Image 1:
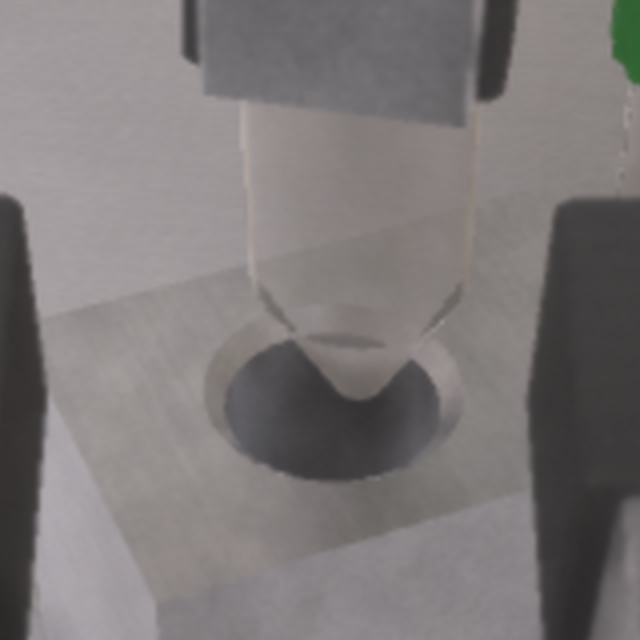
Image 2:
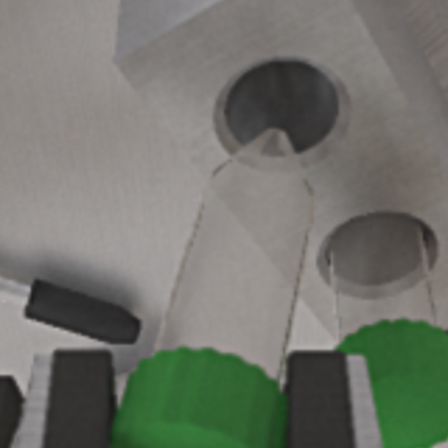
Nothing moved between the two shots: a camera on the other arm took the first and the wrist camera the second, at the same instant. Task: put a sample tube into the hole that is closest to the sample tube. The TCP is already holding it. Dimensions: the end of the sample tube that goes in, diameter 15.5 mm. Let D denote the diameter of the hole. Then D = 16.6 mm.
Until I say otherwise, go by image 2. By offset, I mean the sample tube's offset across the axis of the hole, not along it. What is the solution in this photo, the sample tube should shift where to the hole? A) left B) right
B

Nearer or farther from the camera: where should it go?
nearer

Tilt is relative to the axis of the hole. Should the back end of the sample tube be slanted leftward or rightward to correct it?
It should be slanted rightward.

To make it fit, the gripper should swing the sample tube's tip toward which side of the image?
Left
